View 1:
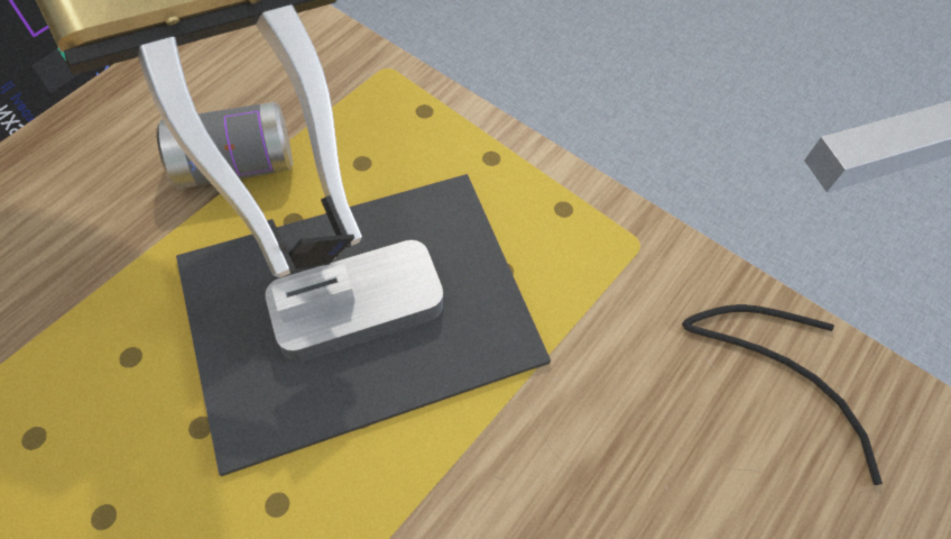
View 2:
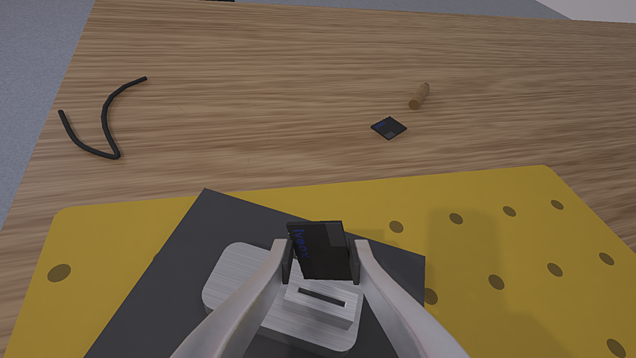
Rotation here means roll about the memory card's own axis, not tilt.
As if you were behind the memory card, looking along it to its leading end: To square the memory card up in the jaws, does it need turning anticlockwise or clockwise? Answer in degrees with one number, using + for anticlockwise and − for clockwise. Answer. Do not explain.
14.4
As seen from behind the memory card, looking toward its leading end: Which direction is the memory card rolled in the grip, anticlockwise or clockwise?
Clockwise
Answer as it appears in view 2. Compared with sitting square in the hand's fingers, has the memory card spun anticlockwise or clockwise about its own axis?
Clockwise
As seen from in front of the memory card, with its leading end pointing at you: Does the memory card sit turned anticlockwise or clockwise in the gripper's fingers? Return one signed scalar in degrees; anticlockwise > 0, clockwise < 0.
14.4
